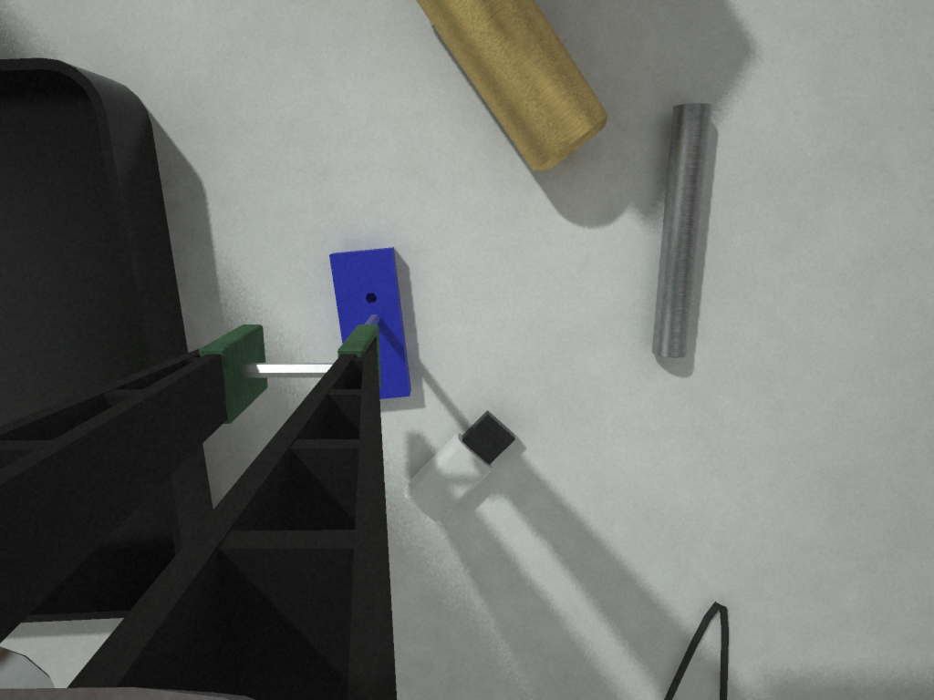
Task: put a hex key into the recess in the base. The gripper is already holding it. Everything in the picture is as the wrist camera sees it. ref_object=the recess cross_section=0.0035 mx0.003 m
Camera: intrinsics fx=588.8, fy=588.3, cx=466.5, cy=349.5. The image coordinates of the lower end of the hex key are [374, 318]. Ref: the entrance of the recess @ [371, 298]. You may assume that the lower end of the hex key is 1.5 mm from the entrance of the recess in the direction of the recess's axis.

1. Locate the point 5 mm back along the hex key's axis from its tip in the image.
[372, 322]

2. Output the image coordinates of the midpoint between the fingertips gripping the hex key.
[312, 356]

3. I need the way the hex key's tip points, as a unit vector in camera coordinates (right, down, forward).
[-0.02, -0.24, 0.97]

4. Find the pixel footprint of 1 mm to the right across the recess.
3.4

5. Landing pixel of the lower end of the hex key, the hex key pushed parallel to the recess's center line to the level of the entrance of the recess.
[375, 317]

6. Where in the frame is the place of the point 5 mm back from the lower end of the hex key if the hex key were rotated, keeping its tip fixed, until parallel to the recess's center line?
[372, 322]

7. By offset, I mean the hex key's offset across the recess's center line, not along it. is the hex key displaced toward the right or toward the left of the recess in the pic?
toward the right

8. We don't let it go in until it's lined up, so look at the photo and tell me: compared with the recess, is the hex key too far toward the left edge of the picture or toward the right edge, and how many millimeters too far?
Toward the right edge, 1.0 mm

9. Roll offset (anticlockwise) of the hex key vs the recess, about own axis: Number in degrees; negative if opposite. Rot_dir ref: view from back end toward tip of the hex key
-6

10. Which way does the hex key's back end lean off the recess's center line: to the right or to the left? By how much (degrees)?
0 degrees

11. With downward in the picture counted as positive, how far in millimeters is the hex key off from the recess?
+5.8 mm

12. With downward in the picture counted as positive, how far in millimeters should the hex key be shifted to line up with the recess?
-5.8 mm

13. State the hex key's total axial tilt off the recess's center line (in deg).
0
